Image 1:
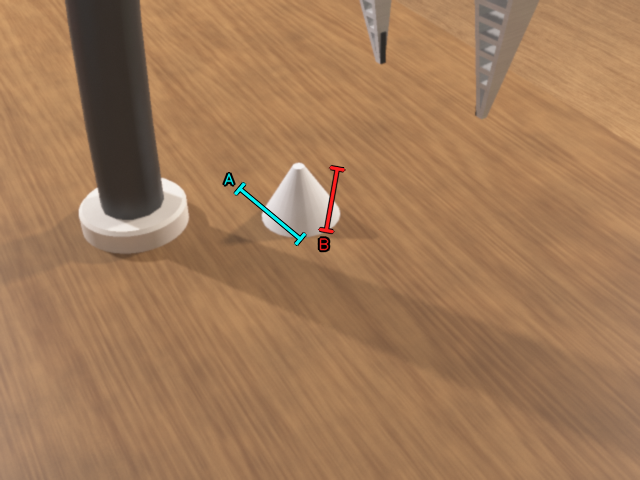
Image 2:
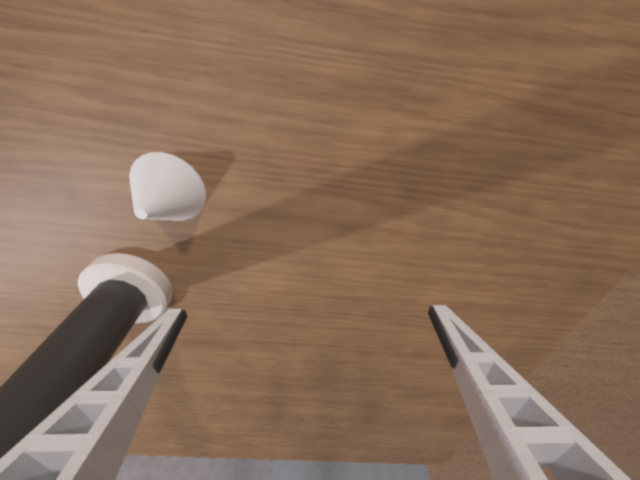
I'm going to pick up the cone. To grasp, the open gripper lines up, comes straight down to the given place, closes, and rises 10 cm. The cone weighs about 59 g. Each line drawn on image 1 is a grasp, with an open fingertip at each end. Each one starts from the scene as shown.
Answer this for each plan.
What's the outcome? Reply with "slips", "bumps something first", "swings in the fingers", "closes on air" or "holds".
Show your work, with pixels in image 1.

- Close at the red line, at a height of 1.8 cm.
Open fingertips: (326, 230) and (337, 168)
Way in: clear.
Between the pads: nothing. They close 0.3 cm to the side of it.
Answer: closes on air

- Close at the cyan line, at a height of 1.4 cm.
Open fingertips: (239, 188) and (300, 239)
Way in: clear.
Between the pads: nothing. They close 0.3 cm to the side of it.
Answer: closes on air
